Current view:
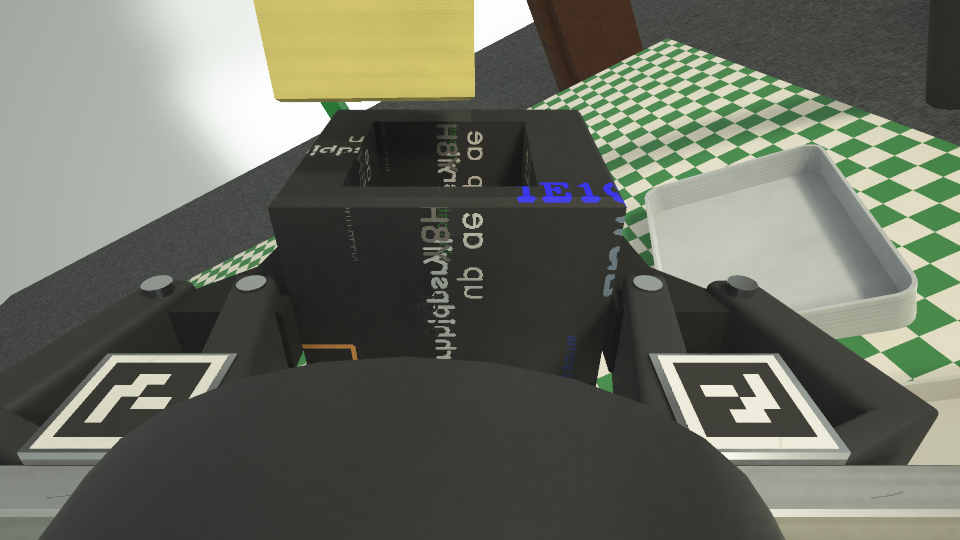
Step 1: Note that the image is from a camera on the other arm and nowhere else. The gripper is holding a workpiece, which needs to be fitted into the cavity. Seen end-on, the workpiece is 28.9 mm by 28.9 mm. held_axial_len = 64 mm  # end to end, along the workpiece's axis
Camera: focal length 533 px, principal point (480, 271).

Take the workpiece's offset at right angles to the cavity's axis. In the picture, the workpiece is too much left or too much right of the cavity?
Too much left

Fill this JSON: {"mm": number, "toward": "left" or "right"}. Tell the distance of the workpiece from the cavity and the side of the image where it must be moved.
{"mm": 9, "toward": "right"}

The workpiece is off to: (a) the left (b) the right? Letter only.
a

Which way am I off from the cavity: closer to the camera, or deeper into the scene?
Deeper into the scene.
